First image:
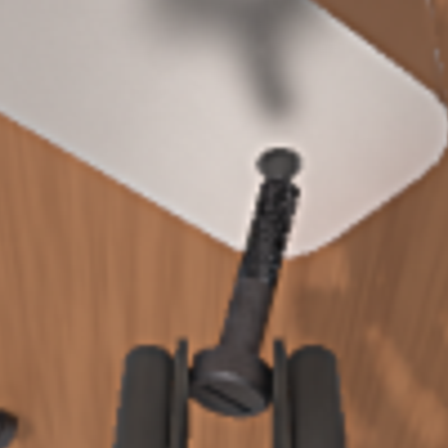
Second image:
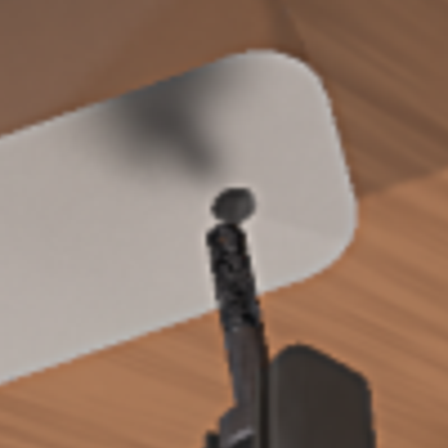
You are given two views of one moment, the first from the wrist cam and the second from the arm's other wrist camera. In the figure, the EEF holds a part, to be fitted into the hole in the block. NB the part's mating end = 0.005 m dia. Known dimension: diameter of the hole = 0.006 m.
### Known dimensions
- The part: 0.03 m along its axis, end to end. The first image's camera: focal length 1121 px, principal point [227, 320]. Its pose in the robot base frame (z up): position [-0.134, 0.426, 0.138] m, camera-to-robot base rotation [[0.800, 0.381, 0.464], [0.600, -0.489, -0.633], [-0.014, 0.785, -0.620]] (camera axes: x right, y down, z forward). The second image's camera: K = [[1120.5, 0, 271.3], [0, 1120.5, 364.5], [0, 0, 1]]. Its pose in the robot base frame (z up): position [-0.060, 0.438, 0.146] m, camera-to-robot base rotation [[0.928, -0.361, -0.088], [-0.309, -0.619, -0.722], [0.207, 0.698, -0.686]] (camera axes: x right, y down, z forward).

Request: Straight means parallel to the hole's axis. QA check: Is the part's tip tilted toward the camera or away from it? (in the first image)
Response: The tip is tilted 5° toward the camera.

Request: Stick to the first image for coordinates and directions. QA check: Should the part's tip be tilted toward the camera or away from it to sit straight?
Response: The tip should be tilted 5° away from the camera.

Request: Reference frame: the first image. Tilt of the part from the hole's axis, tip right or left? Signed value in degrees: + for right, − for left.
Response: 12

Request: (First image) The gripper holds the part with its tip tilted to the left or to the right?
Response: The tip is tilted to the right.

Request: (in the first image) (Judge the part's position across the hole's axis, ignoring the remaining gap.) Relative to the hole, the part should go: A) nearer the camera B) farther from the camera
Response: B

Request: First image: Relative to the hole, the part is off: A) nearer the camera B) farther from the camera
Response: A
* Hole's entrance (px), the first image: [279, 164]
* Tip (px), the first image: [280, 188]
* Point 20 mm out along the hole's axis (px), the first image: [282, 284]
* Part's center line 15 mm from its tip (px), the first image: [254, 288]
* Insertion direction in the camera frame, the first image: [0.01, -0.78, 0.62]
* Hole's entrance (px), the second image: [234, 206]
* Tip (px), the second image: [225, 233]
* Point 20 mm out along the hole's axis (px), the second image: [266, 310]
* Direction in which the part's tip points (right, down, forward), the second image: [-0.17, -0.84, 0.51]
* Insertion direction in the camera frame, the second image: [-0.21, -0.70, 0.69]
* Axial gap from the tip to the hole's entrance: 7 mm
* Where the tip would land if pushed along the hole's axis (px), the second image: [214, 198]
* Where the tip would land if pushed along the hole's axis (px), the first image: [279, 147]
